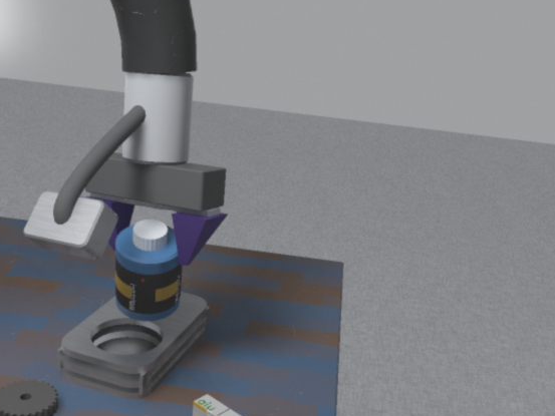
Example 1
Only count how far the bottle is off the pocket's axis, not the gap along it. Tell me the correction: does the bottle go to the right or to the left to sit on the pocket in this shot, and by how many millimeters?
To the left, 16.7 millimeters
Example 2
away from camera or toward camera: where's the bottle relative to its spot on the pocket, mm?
away from camera, 6.4 mm
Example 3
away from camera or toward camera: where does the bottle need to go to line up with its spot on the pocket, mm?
toward camera, 6.4 mm
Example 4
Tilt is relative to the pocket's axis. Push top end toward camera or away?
away
